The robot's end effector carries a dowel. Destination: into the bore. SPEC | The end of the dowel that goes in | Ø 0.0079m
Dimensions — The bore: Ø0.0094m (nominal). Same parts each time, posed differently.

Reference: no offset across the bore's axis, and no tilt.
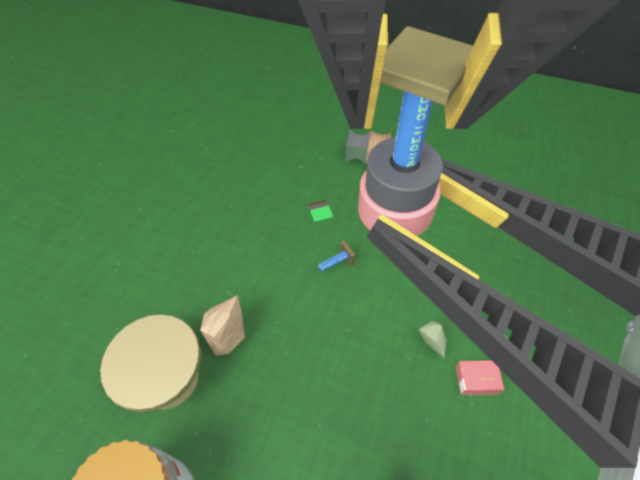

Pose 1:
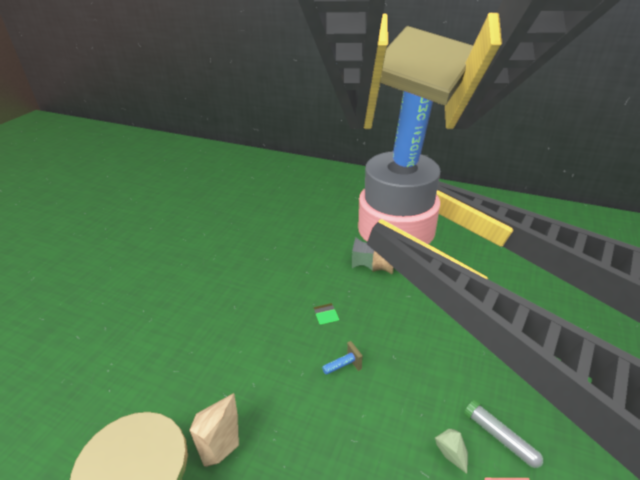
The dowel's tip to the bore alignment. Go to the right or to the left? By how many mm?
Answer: 0.7 mm left

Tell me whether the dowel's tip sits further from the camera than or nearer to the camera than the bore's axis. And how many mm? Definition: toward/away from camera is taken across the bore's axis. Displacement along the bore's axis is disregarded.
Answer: 1.5 mm nearer

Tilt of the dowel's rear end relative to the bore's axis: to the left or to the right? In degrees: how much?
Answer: 4° right

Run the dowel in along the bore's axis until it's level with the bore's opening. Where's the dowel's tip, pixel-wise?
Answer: (404, 169)

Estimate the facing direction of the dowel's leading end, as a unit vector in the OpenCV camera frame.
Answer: [0.02, 0.57, 0.82]

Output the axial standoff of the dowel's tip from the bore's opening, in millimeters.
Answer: 3.7

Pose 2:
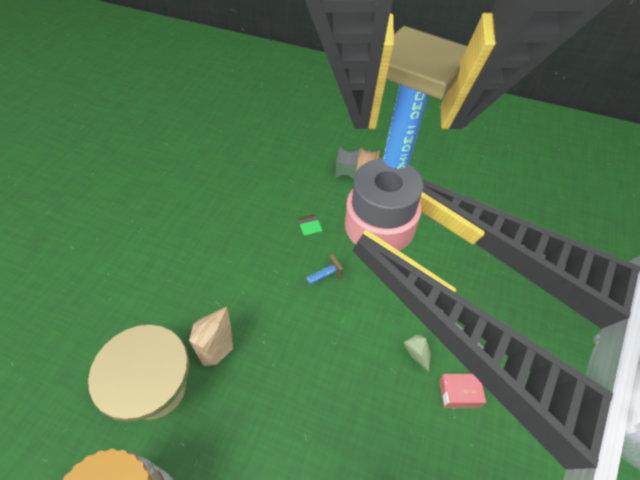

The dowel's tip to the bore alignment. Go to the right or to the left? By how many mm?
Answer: 1.0 mm left

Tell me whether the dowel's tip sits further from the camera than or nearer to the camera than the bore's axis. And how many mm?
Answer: 3.5 mm nearer

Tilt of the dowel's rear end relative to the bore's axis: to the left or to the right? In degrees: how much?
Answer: 2° right

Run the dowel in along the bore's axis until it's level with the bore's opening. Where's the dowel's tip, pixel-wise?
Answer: (390, 189)

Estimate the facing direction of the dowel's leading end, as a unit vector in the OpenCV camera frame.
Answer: [-0.05, 0.63, 0.78]

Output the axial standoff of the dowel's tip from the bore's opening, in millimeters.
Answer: 12.6

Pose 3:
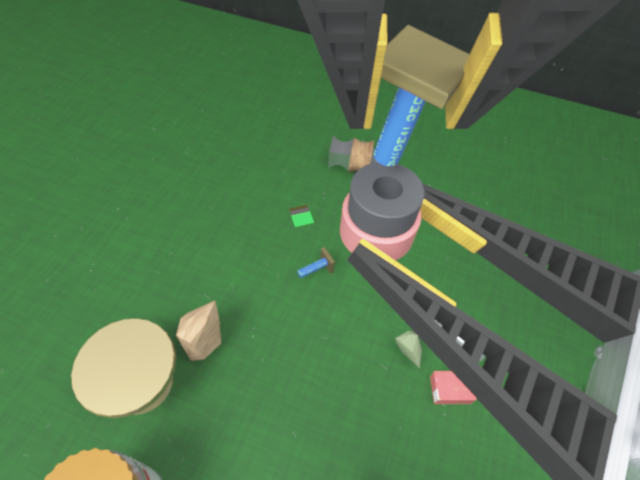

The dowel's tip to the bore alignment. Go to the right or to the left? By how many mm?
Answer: 2.6 mm right

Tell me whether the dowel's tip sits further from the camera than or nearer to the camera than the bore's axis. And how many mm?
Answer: 5.5 mm further

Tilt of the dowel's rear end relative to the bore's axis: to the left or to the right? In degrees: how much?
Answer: 7° right

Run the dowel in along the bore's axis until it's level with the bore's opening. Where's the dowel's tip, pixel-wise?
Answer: (382, 173)

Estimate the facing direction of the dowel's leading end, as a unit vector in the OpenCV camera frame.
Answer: [-0.16, 0.56, 0.82]

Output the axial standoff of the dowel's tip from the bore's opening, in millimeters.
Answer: 6.8

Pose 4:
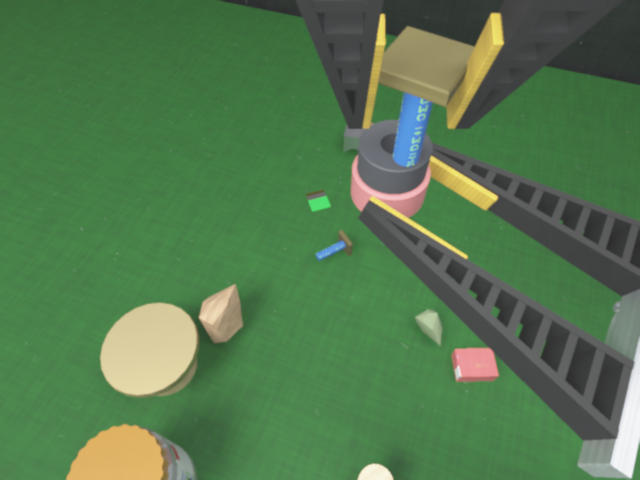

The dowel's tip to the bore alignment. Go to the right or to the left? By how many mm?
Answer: 3.8 mm left

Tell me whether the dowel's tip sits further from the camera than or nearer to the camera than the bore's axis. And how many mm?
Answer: 5.4 mm nearer

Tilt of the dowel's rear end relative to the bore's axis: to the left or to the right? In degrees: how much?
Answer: 0°

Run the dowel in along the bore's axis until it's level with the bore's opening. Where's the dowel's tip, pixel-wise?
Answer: (405, 158)

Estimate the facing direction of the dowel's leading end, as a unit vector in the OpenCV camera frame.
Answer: [0.02, 0.56, 0.83]

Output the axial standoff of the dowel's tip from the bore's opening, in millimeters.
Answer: 0.1

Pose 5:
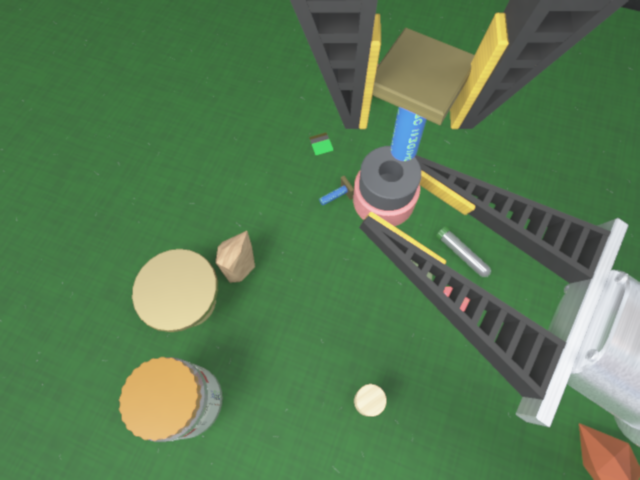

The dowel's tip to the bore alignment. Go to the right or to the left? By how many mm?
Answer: 2.2 mm left

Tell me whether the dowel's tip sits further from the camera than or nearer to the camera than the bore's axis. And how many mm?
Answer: 9.5 mm nearer

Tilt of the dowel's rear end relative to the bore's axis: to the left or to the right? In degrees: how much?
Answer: 1° left

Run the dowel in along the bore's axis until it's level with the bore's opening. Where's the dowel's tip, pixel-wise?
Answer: (391, 194)

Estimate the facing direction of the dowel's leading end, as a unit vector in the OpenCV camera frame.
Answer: [0.04, 0.39, 0.92]

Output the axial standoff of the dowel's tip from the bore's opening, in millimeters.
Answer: 28.6

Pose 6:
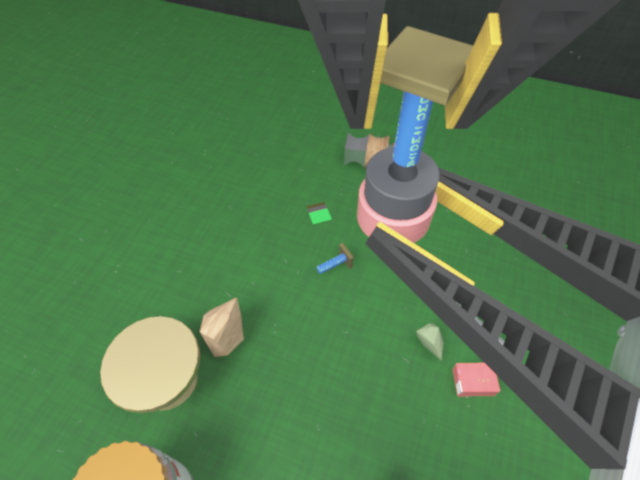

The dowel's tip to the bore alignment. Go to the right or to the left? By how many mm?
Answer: 0.1 mm left

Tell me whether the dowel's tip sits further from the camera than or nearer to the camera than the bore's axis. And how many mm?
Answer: 0.3 mm nearer

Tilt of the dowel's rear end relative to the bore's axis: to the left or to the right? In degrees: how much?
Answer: 0°

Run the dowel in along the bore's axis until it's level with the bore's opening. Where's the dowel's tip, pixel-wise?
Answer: (403, 171)

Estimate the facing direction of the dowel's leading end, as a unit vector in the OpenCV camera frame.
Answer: [0.02, 0.57, 0.82]

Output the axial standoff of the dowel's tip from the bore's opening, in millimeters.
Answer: 5.6

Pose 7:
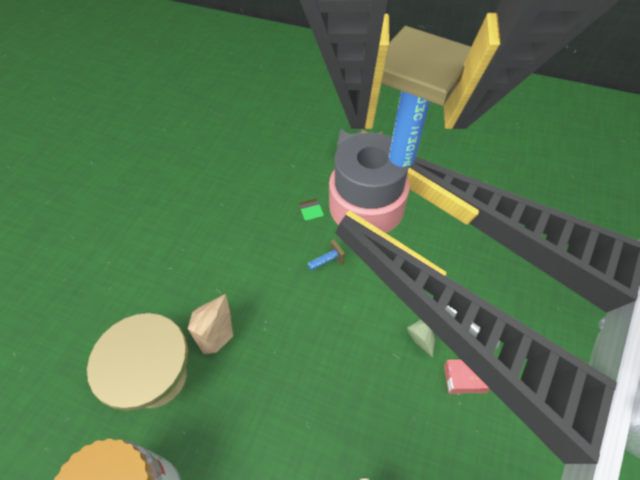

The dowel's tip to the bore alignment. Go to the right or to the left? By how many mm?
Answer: 8.8 mm left

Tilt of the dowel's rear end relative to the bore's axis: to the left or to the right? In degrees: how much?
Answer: 1° right

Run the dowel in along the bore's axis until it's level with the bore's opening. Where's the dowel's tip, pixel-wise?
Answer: (401, 158)

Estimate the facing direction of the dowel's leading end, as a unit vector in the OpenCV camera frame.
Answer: [0.00, 0.57, 0.82]

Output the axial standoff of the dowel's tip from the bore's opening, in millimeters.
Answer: 0.2
